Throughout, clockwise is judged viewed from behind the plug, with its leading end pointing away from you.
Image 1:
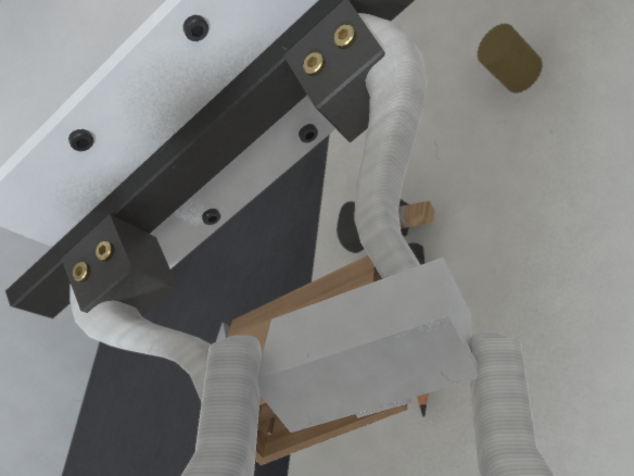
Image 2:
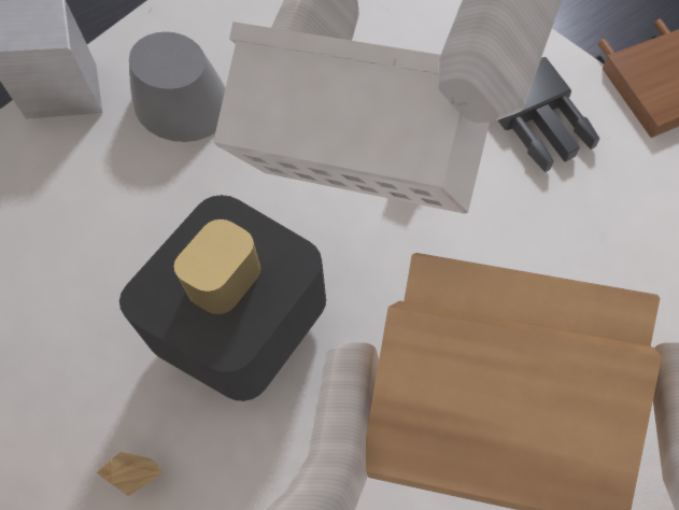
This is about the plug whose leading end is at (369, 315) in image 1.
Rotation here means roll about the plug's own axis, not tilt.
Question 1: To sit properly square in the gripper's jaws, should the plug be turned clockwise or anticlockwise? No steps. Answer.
clockwise
